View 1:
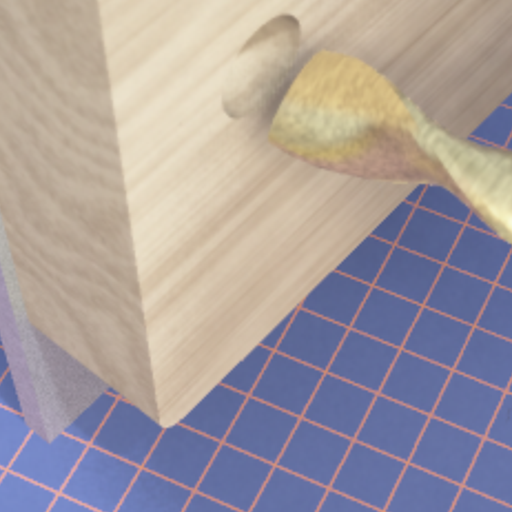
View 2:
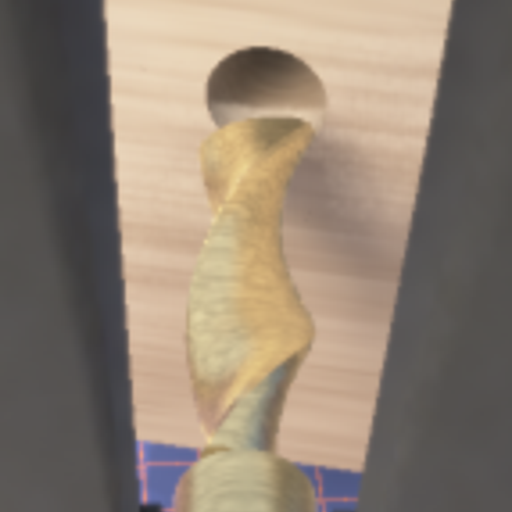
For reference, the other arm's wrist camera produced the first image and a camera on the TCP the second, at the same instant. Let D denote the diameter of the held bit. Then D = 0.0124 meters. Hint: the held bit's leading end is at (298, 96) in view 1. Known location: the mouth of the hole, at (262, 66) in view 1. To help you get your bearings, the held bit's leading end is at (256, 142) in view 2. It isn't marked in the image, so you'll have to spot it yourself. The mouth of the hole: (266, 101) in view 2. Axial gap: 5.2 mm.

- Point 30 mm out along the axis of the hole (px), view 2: (216, 312)
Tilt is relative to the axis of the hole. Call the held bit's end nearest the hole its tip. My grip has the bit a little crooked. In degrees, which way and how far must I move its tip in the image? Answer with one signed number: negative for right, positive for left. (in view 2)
-7°
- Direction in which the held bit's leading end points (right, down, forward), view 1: [-0.85, -0.39, 0.35]
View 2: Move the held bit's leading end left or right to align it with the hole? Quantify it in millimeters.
0.0 mm
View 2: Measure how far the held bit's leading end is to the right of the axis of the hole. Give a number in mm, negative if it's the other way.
0.0
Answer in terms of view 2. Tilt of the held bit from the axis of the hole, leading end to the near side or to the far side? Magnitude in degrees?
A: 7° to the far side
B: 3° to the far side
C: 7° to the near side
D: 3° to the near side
A
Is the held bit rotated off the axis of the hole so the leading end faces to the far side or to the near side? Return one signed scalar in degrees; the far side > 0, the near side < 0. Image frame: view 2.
7
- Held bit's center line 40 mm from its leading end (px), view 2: (247, 414)
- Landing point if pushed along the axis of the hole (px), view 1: (261, 72)
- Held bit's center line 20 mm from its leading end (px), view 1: (461, 165)
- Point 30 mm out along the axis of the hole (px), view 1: (484, 213)
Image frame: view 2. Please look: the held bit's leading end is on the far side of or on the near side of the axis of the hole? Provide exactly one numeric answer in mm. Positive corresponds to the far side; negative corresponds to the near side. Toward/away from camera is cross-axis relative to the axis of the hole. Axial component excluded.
0.8
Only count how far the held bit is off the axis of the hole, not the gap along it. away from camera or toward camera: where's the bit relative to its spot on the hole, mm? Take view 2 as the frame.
away from camera, 0.8 mm
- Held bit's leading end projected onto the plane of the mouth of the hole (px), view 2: (264, 107)
